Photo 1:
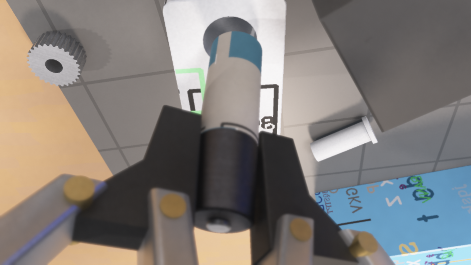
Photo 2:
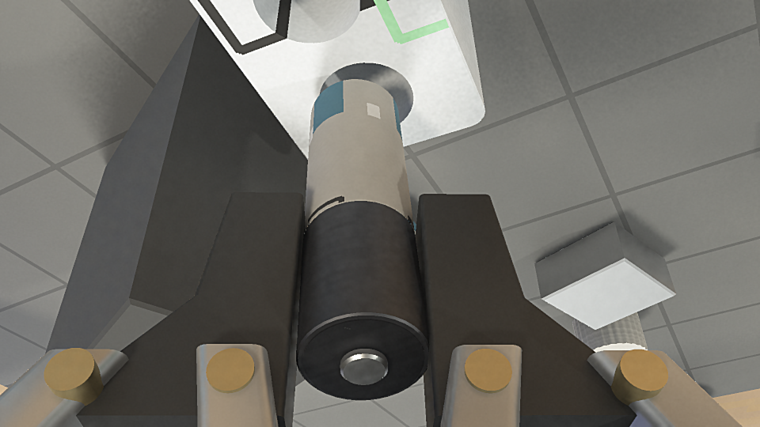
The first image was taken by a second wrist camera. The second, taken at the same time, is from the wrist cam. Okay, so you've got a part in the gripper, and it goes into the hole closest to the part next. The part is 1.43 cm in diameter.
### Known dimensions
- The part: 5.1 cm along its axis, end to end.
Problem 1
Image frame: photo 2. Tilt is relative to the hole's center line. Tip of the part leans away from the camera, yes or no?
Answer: Yes

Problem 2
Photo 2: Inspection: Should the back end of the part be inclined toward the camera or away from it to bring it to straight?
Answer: The back end should be inclined 13° away from the camera.

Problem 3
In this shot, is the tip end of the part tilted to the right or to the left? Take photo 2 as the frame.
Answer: It's tilted to the left.

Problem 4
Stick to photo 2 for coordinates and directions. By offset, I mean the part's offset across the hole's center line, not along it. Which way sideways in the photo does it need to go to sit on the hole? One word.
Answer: right

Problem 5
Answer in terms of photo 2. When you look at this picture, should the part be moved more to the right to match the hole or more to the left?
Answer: right
